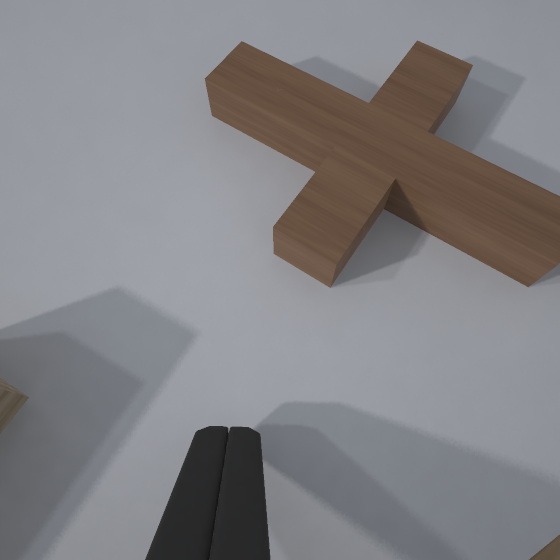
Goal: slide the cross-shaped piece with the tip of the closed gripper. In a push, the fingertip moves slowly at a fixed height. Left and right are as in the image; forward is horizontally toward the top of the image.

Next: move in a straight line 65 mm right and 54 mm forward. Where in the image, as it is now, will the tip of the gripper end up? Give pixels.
[513, 198]

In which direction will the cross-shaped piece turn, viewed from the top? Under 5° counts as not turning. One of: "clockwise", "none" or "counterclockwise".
counterclockwise

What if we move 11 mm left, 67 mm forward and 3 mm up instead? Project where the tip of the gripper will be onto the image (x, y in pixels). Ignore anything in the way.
[193, 144]

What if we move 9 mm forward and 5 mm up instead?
[229, 383]

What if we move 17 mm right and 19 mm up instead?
[329, 428]
